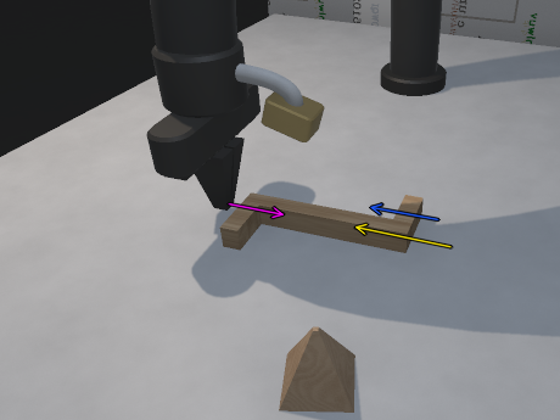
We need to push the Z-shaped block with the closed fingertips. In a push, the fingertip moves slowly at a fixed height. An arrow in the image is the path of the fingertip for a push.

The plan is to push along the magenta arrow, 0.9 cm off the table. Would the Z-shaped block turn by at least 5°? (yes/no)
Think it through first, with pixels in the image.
The push goes from (228, 204) to (282, 214).
In the image, it goes mostly right.
The center of mass is at (325, 221).
The push's line passes through the center of mass.
Pushing right, through the center of mass, slides it with almost no turn.
Answer: no
